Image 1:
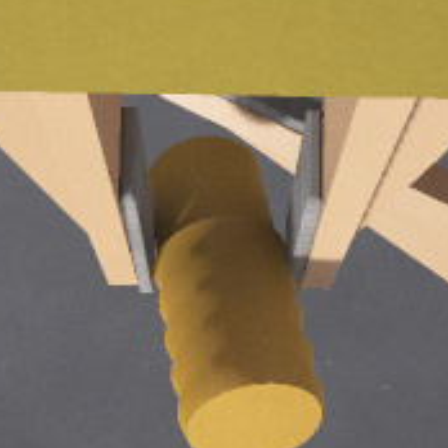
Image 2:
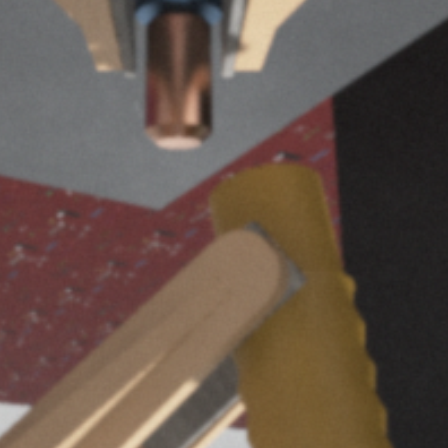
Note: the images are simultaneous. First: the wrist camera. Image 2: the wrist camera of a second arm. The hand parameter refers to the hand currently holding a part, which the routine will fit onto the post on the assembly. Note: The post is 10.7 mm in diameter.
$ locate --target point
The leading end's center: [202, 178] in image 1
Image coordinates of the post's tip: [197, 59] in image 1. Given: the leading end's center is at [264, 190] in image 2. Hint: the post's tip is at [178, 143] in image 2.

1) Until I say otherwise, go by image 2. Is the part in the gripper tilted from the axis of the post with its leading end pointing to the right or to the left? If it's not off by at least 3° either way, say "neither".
Left
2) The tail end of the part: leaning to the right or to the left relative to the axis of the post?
Right
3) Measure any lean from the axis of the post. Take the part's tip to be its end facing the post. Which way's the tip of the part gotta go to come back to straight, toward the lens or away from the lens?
Toward
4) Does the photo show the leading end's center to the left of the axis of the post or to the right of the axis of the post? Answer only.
Right
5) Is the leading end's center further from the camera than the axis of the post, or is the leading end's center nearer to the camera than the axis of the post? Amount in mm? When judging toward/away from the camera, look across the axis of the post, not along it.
Nearer, 6.3 mm
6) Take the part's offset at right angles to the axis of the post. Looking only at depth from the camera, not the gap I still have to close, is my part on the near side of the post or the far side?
It's on the near side.
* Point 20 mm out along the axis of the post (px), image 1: [193, 123]
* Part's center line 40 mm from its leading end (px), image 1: [247, 392]
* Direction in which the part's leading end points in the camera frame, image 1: [-0.15, -0.83, 0.54]
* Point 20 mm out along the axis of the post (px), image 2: [178, 269]
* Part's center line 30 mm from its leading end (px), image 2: [306, 383]
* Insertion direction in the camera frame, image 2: [0.00, -0.98, 0.20]
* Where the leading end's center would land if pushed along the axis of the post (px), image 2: [263, 131]
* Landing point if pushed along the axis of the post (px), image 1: [204, 149]
